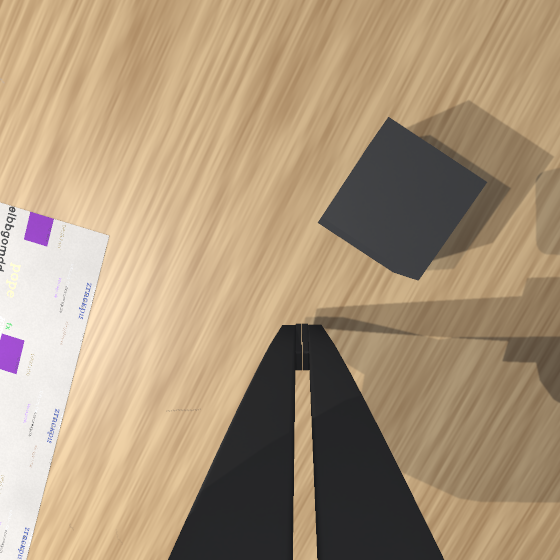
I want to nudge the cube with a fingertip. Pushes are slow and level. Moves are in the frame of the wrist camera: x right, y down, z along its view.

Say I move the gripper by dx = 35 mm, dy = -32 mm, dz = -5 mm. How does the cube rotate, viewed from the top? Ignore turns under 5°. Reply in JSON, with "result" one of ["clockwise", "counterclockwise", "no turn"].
{"result": "counterclockwise"}

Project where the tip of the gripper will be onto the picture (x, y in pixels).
[395, 246]
